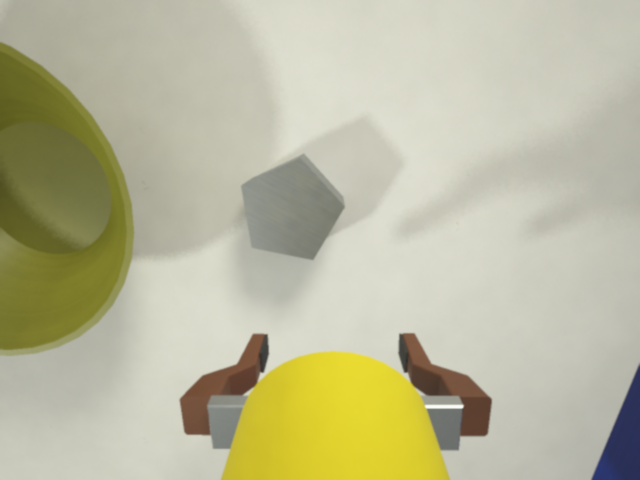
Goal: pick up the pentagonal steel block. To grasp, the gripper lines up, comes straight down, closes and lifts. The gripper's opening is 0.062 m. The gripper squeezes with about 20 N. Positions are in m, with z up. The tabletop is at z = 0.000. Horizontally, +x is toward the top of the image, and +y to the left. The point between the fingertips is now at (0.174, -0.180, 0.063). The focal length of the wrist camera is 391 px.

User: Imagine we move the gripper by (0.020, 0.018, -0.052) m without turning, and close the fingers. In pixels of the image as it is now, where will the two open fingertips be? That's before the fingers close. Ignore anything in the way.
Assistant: (250, 267) and (354, 266)

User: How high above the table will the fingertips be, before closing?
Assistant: 0.011 m

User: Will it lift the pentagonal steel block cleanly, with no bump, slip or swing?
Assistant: No

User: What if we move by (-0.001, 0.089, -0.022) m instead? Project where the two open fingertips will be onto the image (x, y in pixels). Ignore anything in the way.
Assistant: (110, 321) and (223, 321)

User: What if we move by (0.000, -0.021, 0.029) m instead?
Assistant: (309, 383) and (463, 383)

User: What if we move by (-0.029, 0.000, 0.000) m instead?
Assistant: (270, 394) and (394, 395)

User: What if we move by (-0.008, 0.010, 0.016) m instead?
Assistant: (240, 377) and (379, 377)
